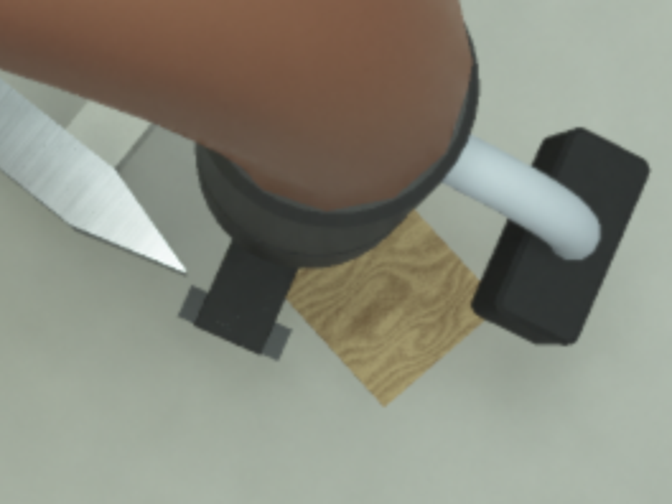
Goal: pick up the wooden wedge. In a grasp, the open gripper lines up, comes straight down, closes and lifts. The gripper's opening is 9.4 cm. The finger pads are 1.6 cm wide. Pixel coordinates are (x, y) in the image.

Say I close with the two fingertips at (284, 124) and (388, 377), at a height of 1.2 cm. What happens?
It slips out of the fingers as they lift.
